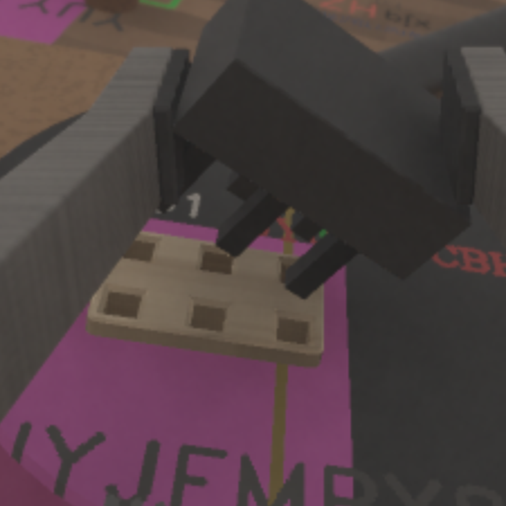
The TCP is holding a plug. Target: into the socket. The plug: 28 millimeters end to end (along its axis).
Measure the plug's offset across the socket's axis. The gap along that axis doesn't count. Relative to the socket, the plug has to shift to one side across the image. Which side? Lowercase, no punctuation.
left

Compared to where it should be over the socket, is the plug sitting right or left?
right

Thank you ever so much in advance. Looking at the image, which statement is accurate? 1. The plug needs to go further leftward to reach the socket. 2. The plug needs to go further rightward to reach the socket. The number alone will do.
1

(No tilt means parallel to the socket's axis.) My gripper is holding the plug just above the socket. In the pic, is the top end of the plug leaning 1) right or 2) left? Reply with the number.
1

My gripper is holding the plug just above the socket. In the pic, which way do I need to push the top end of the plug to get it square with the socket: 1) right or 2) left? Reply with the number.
2

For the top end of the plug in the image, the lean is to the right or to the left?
right

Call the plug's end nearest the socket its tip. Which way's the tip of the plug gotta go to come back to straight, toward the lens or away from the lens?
Toward

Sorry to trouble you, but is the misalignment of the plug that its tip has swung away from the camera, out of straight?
Yes

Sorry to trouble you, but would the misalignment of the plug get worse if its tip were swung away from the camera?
Yes

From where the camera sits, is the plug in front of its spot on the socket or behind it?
behind

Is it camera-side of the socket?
No.

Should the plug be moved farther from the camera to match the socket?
No
